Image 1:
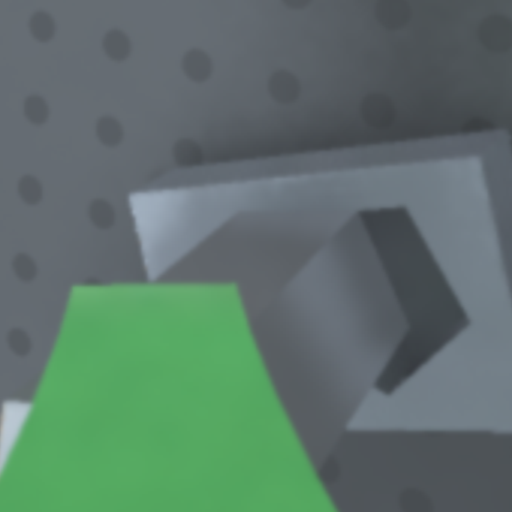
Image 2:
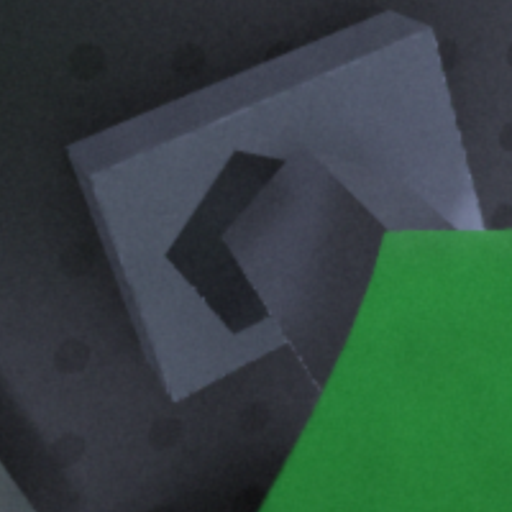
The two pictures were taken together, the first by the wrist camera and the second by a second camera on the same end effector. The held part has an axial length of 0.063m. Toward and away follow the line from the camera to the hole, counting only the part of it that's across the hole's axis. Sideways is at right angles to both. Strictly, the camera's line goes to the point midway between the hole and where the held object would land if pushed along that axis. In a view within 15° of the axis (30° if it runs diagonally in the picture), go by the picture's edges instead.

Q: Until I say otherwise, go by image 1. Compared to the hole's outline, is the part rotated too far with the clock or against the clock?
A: with
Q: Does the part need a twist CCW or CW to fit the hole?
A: It needs a 6.4° twist CCW.
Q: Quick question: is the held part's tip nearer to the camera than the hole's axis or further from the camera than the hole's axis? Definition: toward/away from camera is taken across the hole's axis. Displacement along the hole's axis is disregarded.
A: Further
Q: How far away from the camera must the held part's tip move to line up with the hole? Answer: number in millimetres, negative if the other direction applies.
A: -4.7
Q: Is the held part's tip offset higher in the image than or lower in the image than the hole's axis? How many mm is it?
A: 5.5 mm higher
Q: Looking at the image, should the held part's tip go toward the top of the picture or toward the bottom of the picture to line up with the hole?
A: Down
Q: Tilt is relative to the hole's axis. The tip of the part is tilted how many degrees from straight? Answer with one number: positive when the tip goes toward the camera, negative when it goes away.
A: -3.9°
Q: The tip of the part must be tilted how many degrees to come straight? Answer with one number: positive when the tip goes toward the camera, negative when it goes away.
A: +3.9°
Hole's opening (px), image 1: (364, 294)
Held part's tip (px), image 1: (308, 290)
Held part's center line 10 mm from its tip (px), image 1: (284, 317)
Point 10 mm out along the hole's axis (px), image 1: (337, 322)
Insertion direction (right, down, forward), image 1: [0.52, -0.18, 0.84]
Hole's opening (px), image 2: (264, 238)
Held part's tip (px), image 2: (317, 233)
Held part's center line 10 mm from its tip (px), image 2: (340, 260)
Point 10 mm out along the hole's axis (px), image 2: (290, 264)
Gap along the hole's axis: 2.2 mm
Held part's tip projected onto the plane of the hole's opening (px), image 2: (310, 228)
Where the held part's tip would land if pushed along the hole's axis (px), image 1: (314, 284)
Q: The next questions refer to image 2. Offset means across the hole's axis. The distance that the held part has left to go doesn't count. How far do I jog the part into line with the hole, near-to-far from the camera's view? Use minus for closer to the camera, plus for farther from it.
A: -4.6 mm
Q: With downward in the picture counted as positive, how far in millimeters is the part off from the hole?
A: -5.6 mm
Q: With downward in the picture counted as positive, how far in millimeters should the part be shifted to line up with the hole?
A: +5.6 mm
